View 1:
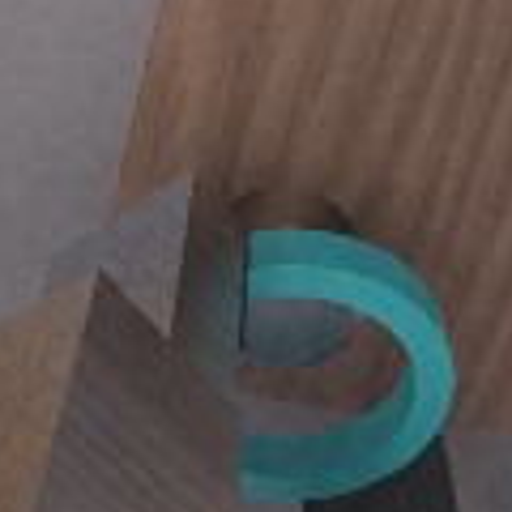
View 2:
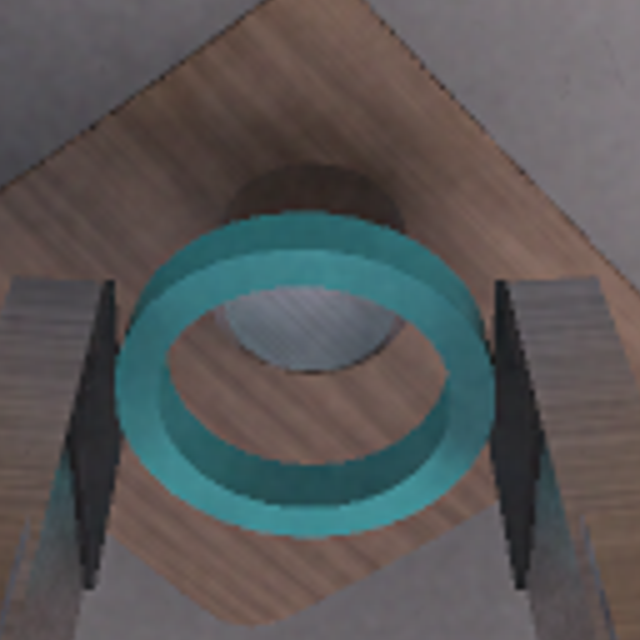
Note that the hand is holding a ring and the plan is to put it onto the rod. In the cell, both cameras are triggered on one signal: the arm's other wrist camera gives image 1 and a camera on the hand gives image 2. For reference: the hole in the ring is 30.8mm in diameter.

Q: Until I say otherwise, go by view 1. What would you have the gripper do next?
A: Tilt the ring's rear end 2.3 degrees toward the camera, pivoting on its leading end. Then guide it straight on.
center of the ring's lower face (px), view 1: [288, 352]
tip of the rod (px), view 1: [281, 311]
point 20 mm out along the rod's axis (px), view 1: [281, 397]
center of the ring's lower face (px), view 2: [307, 361]
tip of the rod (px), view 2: [311, 305]
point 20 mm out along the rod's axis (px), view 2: [309, 405]
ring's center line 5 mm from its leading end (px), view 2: [305, 386]
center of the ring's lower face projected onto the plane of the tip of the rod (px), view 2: [308, 311]
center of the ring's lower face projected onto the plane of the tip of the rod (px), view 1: [288, 309]
